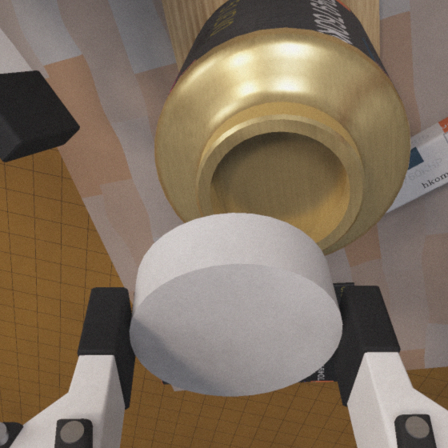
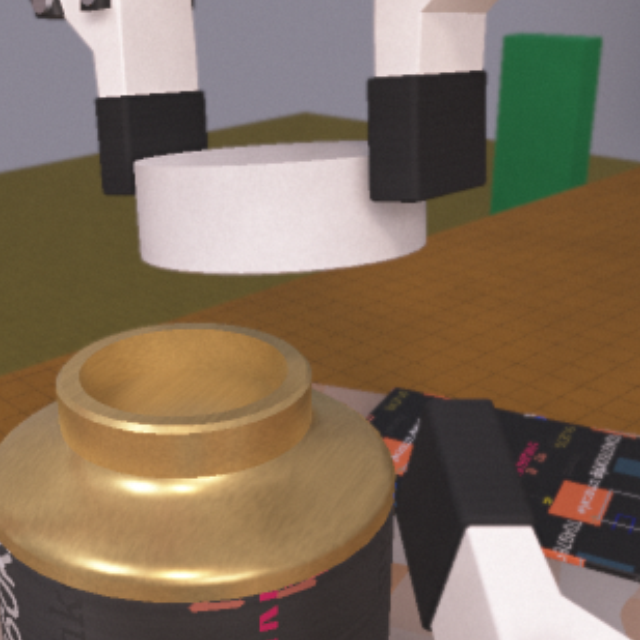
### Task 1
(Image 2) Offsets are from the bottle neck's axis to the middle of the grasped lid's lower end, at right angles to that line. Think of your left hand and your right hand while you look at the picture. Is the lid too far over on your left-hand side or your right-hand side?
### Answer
It's too far over on the right-hand side.
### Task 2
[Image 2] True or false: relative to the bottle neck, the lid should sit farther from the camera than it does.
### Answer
False
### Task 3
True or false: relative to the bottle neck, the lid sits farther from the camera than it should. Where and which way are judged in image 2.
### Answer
True
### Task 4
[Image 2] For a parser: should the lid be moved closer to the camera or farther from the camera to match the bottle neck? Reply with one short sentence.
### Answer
It should be moved closer to the camera.
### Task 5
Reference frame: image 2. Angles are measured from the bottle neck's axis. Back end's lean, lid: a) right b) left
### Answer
b
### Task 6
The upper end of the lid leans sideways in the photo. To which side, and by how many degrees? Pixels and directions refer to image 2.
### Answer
Left, 1.7°
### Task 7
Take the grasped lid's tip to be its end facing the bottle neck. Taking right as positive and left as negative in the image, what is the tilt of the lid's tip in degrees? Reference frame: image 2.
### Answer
1.7°
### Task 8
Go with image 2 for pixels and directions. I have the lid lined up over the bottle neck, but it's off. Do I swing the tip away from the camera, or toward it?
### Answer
Away from the camera.
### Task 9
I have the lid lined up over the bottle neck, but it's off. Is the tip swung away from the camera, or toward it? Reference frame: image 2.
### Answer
Toward the camera.
